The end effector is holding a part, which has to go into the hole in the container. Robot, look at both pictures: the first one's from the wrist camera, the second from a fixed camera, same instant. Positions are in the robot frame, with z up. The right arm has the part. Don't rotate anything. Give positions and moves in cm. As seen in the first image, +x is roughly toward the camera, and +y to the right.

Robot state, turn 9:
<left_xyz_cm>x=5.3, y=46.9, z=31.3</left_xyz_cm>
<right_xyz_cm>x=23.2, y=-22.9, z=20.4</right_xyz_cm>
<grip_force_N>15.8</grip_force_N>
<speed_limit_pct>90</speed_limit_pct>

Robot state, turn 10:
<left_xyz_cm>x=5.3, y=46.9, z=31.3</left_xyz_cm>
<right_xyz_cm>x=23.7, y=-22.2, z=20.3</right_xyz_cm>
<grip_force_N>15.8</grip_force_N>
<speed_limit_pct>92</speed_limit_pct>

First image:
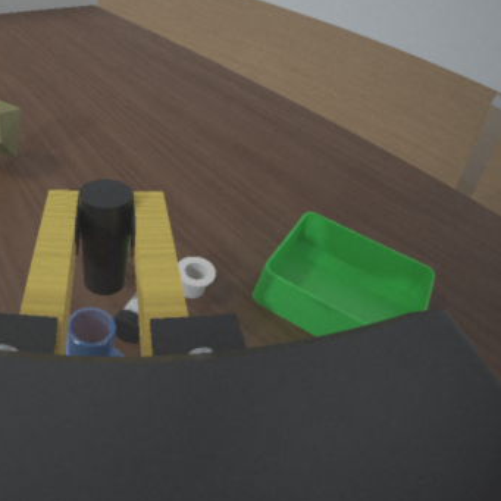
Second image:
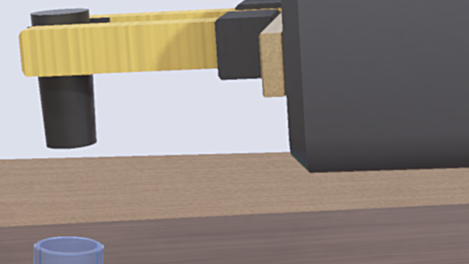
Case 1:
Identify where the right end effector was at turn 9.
x=23.2, y=-22.9, z=20.4
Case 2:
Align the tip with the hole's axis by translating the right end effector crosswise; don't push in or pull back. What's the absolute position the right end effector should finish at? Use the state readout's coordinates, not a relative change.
x=23.8, y=-22.6, z=20.3
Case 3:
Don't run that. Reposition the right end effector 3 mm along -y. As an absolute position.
x=23.7, y=-22.5, z=20.3
